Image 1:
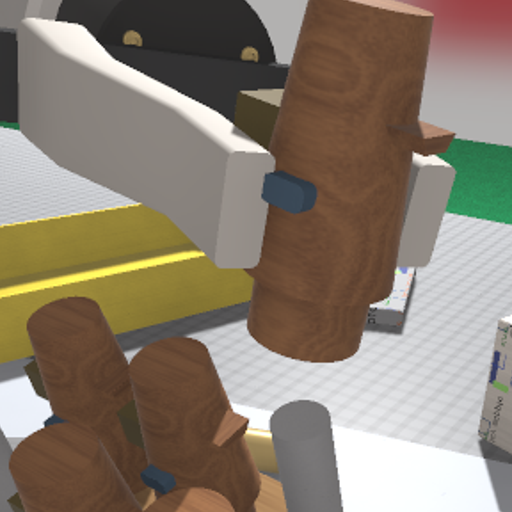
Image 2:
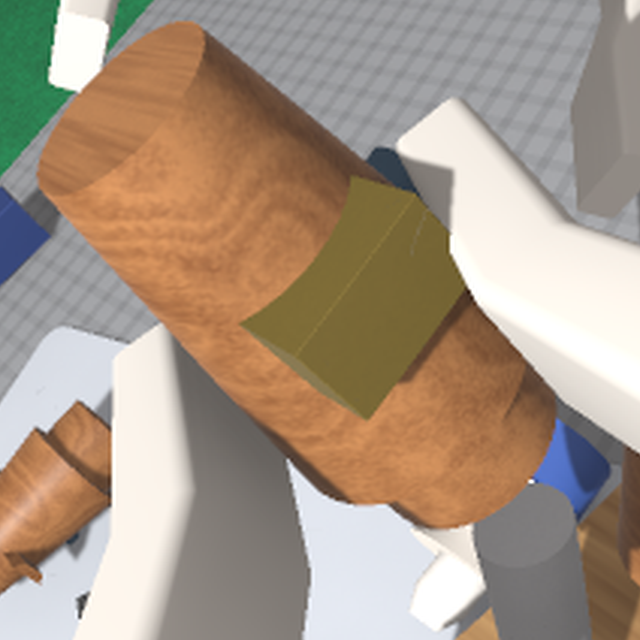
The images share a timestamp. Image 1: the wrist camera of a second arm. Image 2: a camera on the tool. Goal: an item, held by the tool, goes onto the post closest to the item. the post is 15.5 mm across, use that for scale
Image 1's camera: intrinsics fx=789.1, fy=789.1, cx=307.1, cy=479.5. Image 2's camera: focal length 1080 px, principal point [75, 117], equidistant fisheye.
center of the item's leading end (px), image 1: [303, 334]
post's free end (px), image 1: [299, 420]
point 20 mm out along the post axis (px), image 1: [288, 355]
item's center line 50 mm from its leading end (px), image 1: [351, 102]
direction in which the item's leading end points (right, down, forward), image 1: [-0.19, 0.79, 0.58]
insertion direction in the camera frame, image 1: [0.12, 0.69, 0.71]
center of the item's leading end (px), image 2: [467, 439]
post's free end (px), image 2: [523, 523]
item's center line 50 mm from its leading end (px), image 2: [229, 210]
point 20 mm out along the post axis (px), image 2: [503, 437]
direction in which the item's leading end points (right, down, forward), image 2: [0.69, 0.64, 0.34]
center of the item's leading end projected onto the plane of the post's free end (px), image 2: [494, 540]
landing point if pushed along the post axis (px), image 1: [315, 411]
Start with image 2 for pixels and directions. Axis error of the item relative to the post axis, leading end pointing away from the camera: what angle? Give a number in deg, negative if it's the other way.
3
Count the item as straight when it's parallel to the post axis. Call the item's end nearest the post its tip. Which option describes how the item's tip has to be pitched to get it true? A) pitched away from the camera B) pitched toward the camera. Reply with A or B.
B
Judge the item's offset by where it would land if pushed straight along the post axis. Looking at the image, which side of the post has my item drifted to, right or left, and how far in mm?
Left, 5 mm
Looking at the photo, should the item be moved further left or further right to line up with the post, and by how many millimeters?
Further right, 5 mm
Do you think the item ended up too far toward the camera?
Yes
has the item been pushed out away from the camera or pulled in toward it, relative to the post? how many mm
pulled in toward the camera, 1 mm
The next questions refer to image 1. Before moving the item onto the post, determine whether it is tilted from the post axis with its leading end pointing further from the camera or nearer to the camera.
nearer
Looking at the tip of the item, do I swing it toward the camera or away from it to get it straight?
Away
